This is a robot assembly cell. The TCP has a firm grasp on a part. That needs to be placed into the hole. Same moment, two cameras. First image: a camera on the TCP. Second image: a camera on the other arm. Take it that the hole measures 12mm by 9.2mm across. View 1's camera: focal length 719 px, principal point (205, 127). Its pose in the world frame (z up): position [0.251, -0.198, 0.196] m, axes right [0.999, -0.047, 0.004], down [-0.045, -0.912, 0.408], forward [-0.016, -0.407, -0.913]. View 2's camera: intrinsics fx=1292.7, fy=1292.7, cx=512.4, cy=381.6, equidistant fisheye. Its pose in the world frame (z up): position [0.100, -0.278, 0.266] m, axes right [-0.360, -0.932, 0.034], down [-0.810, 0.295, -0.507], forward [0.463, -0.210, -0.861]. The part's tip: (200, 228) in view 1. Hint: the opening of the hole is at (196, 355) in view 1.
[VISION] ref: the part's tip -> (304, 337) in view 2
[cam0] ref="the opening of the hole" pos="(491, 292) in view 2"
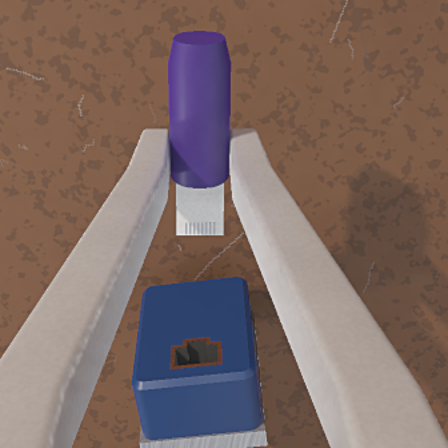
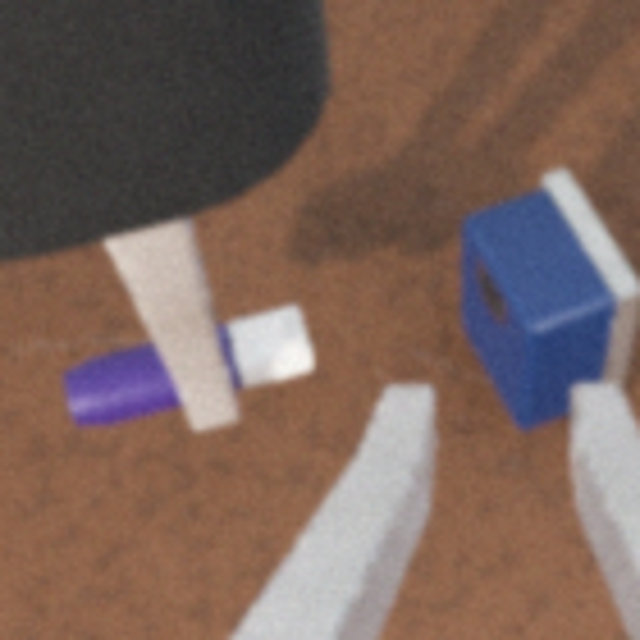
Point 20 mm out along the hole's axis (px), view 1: (186, 296)
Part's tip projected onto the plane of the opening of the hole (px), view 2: (478, 271)
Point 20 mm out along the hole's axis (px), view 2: (404, 326)

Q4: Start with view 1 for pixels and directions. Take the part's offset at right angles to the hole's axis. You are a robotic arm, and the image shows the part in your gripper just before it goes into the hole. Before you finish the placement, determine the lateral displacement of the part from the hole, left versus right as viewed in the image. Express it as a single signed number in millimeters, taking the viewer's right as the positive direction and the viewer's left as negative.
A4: +6.4 mm
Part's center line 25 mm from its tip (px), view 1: (199, 139)

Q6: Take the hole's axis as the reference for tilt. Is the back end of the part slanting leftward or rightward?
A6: It slants rightward.
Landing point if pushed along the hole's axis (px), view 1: (218, 351)
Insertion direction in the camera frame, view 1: [0.13, 0.91, 0.40]
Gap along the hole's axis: 0.0398 m
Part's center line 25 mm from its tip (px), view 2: (188, 368)

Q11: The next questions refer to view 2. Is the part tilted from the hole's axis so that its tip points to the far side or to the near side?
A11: Near side

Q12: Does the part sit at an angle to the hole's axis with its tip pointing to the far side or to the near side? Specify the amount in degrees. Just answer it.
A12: 4° to the near side
